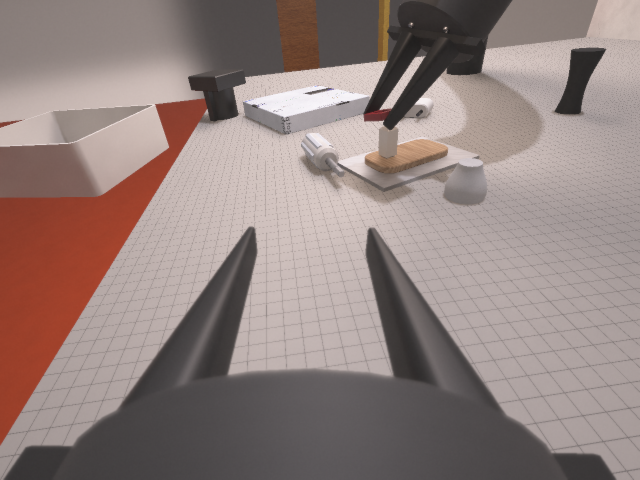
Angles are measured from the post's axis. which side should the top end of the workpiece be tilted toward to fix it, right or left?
right
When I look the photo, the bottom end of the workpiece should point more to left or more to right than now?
left
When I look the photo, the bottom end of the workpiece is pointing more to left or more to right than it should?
right
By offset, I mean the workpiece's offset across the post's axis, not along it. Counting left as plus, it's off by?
5.0 mm
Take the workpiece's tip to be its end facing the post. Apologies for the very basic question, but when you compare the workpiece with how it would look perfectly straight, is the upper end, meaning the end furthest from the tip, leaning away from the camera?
Yes
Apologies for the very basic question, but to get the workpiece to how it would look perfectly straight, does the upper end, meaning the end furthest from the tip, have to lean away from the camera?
No
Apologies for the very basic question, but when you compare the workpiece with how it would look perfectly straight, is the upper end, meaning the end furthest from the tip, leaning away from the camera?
Yes
